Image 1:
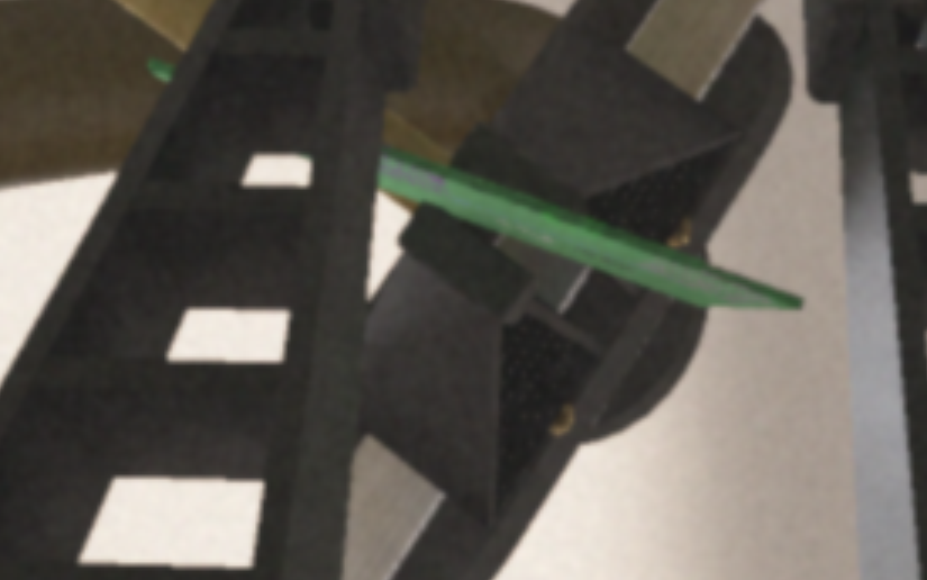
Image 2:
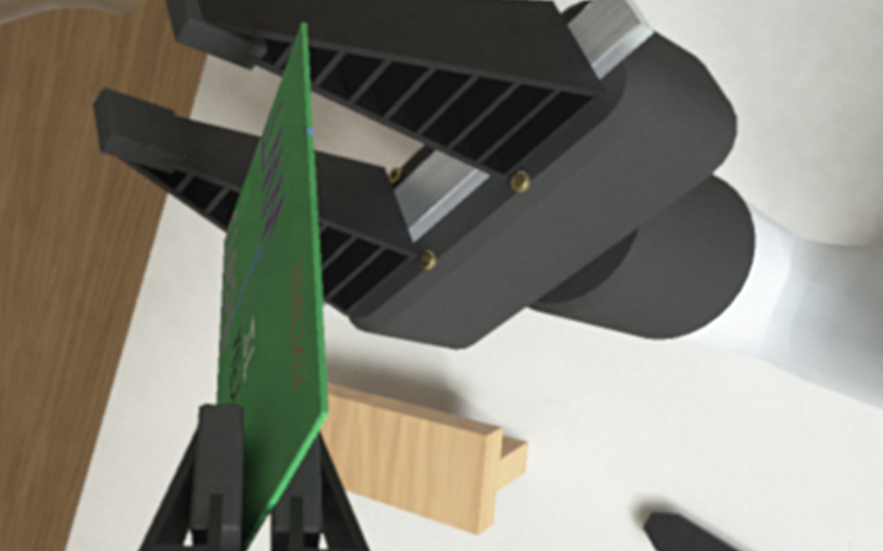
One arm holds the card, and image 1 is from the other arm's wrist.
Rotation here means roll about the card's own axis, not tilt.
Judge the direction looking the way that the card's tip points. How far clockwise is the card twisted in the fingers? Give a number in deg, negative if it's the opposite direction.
16
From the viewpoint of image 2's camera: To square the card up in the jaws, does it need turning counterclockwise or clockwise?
Counterclockwise
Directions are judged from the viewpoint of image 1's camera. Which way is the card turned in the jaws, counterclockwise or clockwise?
Counterclockwise
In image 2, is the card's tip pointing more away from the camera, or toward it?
Away
